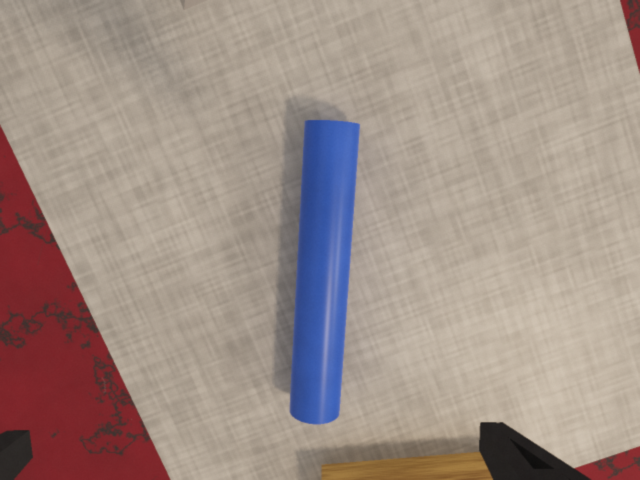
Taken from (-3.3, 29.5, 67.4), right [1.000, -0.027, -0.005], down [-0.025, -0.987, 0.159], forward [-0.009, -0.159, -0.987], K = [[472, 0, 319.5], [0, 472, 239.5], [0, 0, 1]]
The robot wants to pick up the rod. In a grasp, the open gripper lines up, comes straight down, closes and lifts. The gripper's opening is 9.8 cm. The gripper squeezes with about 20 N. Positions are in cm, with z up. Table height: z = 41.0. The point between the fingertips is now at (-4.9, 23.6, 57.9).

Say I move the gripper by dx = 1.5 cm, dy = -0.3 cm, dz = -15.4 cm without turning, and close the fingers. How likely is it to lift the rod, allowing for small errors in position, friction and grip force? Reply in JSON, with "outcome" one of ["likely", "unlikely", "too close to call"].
{"outcome": "likely"}

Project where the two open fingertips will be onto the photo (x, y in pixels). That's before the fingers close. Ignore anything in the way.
(232, 281) and (412, 278)

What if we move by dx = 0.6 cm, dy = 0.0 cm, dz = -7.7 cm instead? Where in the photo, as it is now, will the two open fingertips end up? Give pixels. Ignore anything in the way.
(171, 325) and (429, 320)

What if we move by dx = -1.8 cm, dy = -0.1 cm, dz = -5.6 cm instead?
(79, 349) and (370, 344)

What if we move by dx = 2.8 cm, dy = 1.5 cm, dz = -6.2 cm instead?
(217, 295) and (503, 289)
